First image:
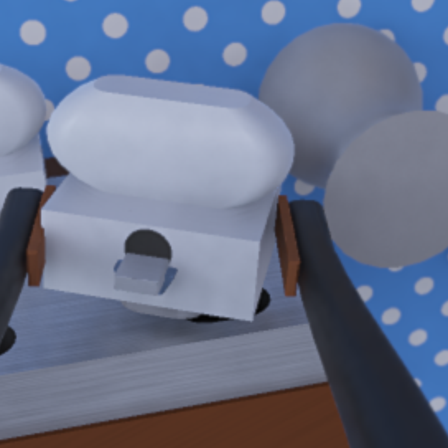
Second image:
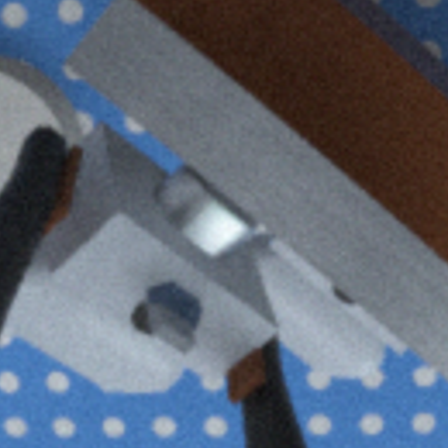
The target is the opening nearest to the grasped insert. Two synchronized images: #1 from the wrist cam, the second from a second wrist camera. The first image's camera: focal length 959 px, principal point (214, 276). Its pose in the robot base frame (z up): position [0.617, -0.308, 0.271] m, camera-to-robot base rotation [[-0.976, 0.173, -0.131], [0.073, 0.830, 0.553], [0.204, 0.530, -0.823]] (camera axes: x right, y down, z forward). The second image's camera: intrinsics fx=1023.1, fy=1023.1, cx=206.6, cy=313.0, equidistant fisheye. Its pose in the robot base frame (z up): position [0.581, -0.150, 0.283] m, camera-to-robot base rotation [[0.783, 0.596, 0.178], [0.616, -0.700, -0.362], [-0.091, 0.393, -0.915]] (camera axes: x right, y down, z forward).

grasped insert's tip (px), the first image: (163, 300)
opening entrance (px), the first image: (223, 302)
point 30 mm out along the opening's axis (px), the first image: (216, 171)
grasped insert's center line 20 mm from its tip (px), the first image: (167, 212)
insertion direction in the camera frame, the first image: [0.05, 0.83, 0.55]
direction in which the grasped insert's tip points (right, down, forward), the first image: [-0.06, 0.85, 0.52]
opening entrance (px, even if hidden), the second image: (181, 135)
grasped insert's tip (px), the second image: (224, 194)
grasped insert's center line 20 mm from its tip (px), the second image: (144, 265)
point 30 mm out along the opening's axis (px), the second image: (78, 258)
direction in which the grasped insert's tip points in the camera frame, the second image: [0.72, -0.60, -0.35]
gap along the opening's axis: 3.1 mm
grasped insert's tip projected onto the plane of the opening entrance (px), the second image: (235, 181)
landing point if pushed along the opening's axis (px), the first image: (165, 313)
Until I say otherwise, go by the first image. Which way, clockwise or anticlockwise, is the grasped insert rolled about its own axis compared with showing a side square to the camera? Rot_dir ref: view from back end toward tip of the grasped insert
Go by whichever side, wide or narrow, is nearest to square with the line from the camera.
clockwise
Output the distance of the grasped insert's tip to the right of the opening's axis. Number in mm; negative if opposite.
-12.0
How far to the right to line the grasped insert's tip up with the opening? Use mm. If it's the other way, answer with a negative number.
12.0
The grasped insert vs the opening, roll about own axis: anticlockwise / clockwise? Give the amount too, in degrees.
clockwise, 23°
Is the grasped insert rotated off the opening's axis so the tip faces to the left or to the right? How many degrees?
left, 7°
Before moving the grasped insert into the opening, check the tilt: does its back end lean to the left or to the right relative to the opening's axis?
right
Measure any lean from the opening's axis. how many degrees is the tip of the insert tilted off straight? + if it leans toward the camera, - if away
+2°
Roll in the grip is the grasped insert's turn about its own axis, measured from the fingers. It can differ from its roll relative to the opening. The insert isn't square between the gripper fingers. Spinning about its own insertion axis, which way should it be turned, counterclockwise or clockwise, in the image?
counterclockwise
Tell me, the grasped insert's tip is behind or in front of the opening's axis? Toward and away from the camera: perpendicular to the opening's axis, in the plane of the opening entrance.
in front
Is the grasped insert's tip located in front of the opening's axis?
yes
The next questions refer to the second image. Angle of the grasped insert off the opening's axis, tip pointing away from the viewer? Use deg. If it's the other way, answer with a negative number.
0
